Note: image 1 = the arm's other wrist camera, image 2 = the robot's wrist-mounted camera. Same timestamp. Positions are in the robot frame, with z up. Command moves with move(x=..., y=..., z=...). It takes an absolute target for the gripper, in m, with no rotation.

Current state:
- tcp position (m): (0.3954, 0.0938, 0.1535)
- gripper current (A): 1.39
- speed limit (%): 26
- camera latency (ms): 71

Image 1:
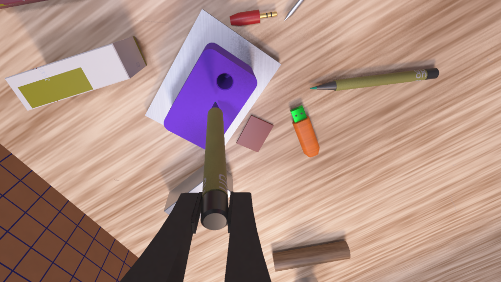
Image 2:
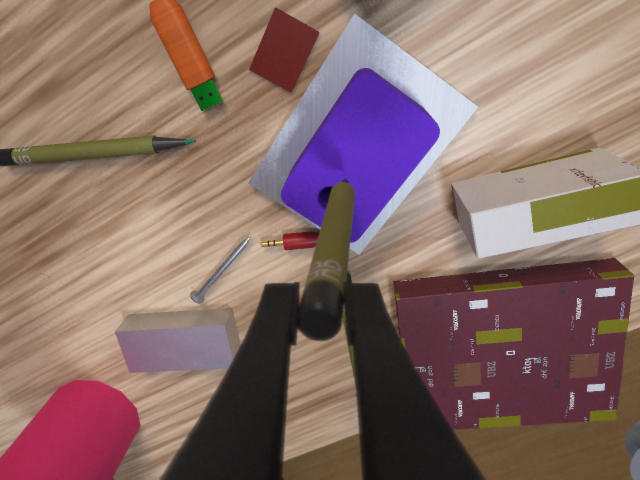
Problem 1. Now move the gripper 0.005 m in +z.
move(x=0.3954, y=0.0938, z=0.1585)
